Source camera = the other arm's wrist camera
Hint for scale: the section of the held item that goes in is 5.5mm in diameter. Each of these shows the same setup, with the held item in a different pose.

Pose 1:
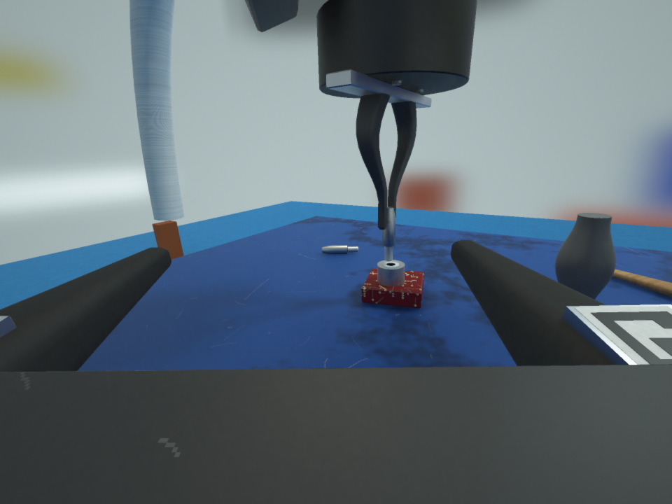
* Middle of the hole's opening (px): (390, 264)

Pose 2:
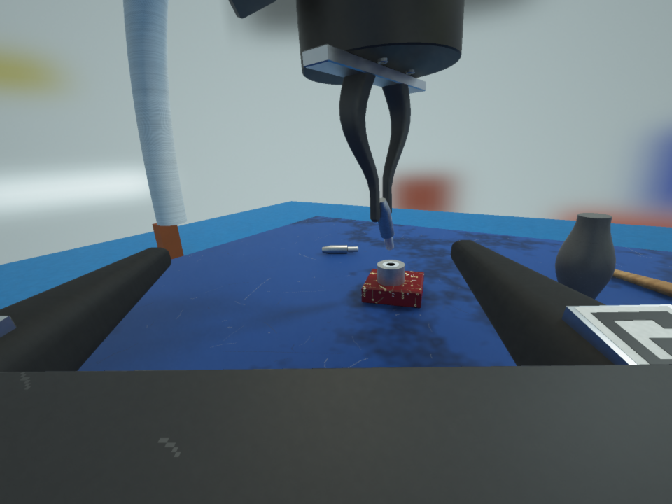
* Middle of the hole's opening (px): (390, 264)

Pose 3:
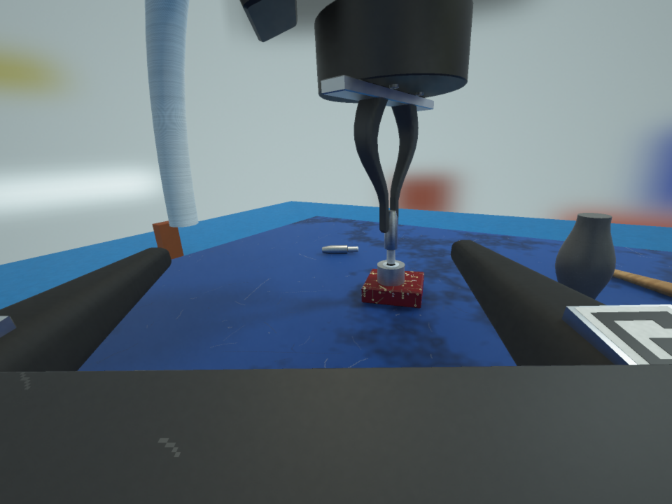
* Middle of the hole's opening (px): (390, 264)

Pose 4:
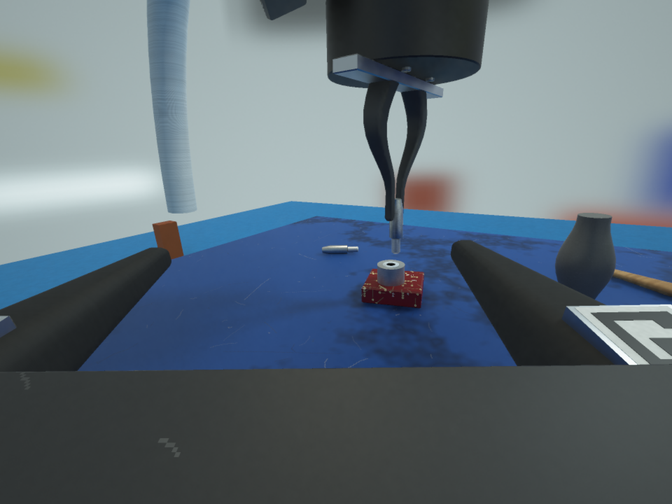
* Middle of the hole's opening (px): (390, 264)

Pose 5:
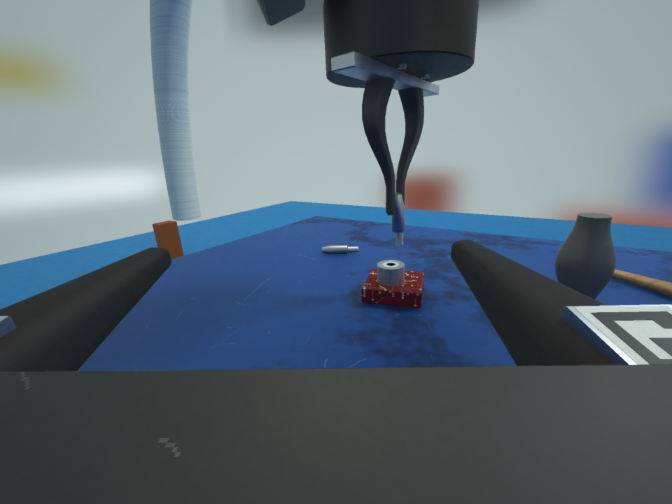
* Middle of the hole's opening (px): (390, 264)

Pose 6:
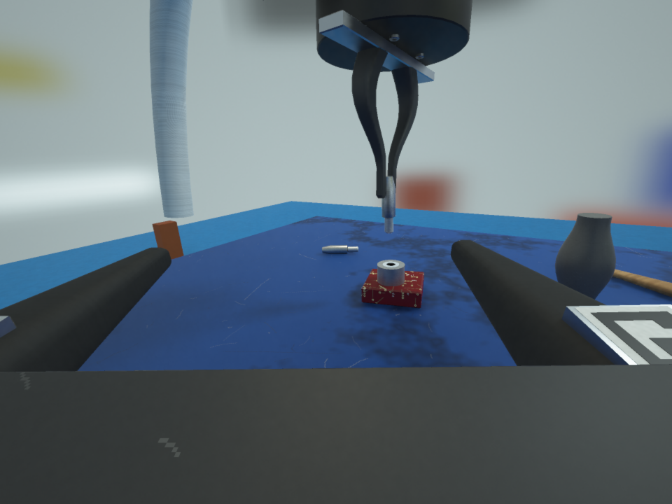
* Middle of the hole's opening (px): (390, 264)

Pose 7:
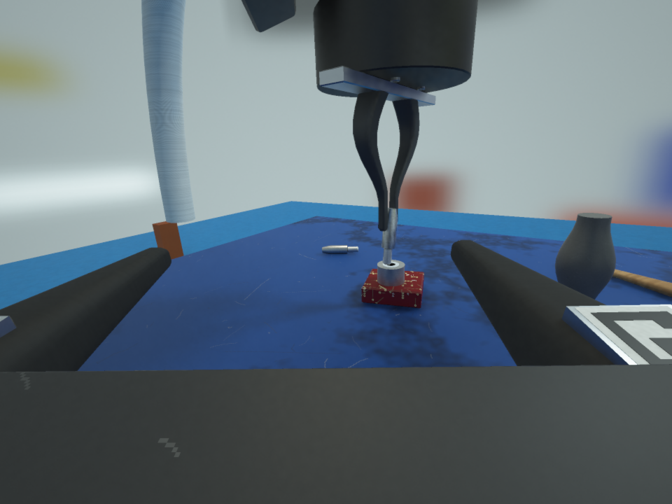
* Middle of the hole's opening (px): (390, 264)

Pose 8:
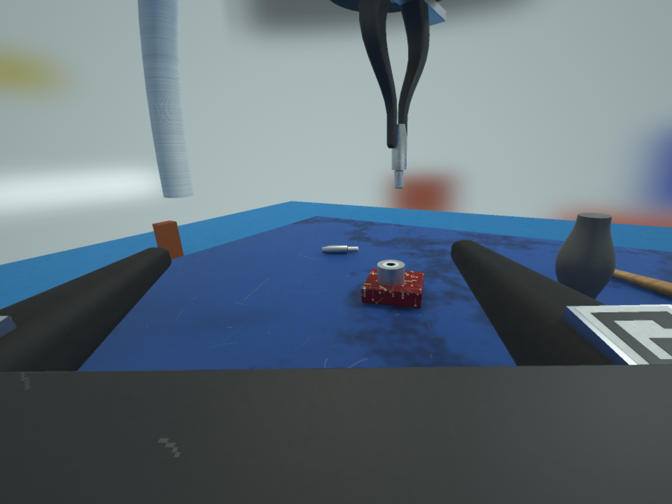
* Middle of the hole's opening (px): (390, 264)
